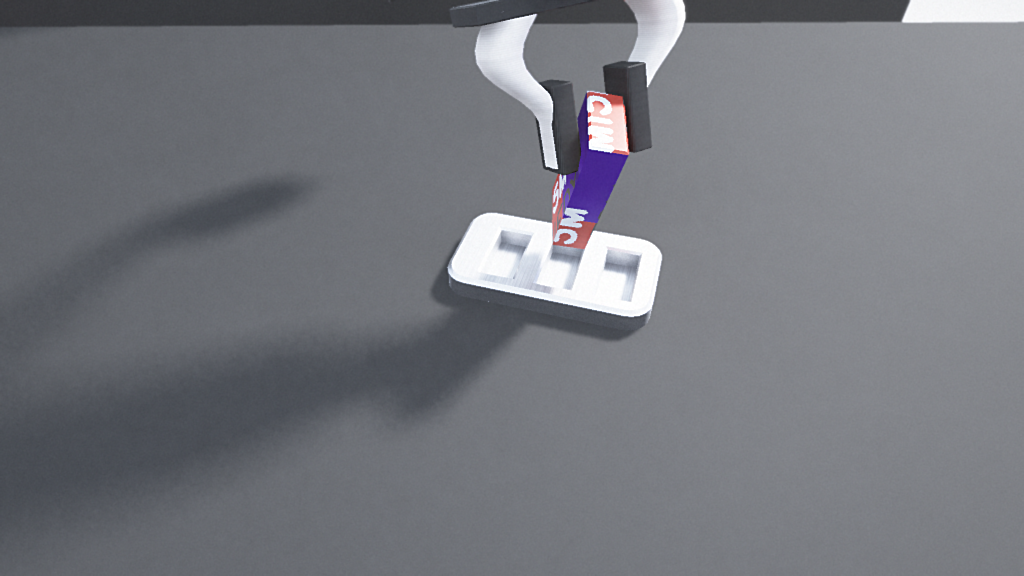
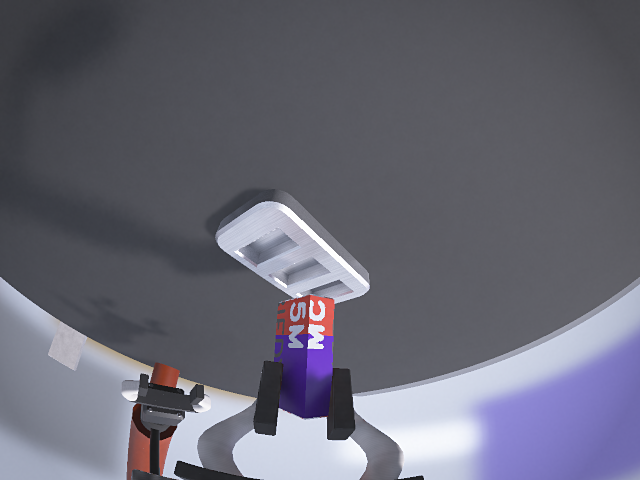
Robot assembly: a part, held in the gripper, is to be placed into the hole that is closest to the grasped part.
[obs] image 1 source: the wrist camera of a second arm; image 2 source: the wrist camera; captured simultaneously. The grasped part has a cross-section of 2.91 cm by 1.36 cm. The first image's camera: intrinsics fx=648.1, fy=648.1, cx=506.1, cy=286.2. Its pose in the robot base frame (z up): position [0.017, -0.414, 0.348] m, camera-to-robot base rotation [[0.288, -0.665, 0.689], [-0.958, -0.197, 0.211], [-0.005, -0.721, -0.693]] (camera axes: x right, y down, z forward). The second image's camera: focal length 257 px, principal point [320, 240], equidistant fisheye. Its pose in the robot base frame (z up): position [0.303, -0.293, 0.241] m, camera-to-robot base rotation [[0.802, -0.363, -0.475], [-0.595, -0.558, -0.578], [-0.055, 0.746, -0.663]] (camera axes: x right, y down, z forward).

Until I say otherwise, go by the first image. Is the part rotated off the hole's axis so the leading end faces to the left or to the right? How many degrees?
Left, 12°
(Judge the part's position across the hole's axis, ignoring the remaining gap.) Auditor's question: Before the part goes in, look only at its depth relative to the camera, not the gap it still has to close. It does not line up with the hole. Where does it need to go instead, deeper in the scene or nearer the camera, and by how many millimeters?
Nearer the camera, 6.2 mm
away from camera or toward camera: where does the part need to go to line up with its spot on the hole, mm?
toward camera, 6.2 mm
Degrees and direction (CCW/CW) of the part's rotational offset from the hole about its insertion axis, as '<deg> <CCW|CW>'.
15 CCW
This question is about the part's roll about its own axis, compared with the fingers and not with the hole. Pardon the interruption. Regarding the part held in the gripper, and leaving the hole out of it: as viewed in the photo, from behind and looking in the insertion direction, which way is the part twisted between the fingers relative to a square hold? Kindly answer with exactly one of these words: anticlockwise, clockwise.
clockwise
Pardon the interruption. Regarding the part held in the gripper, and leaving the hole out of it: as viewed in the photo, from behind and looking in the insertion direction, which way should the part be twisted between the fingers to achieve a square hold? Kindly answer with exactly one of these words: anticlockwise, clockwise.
anticlockwise
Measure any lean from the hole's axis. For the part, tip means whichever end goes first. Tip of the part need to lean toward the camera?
Yes
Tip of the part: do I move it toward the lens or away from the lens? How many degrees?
Toward the lens, 11°
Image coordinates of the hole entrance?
[561, 261]
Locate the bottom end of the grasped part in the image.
[567, 220]
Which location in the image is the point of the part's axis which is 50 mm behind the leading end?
[603, 130]
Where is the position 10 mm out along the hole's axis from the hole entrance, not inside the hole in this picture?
[562, 243]
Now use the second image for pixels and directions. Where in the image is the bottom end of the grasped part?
[304, 300]
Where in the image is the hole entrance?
[298, 273]
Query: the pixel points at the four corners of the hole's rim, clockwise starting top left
[270, 275], [311, 258], [328, 272], [287, 287]
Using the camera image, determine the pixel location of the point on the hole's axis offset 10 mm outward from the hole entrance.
[296, 289]
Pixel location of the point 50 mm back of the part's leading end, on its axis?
[299, 402]
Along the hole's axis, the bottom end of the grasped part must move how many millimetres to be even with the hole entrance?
17.8 mm
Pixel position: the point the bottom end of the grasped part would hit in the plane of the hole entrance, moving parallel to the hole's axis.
[307, 270]
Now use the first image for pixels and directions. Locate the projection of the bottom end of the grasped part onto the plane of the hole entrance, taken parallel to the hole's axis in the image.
[565, 252]
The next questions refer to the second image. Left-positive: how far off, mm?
-4.8 mm
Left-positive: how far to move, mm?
4.8 mm
